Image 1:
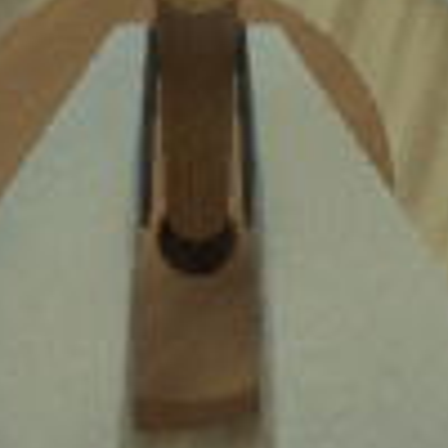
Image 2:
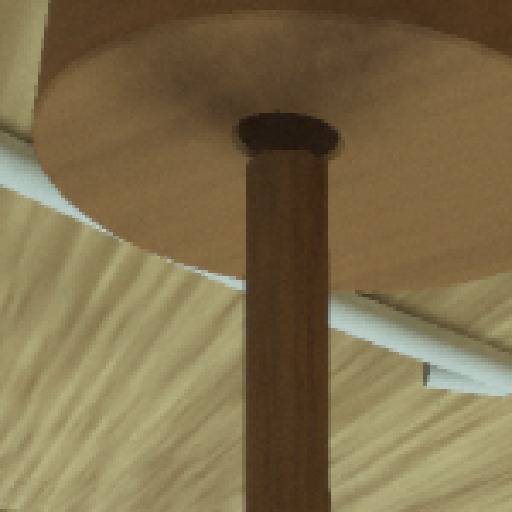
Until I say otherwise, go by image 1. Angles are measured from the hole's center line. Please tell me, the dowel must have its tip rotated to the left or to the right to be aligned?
To the left.
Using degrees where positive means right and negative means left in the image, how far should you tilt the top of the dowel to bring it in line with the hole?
5°
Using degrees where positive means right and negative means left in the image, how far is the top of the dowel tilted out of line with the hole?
-5°
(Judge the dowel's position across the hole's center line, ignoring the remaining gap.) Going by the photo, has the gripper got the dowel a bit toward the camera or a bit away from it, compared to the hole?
A bit away from the camera, 3.1 mm.
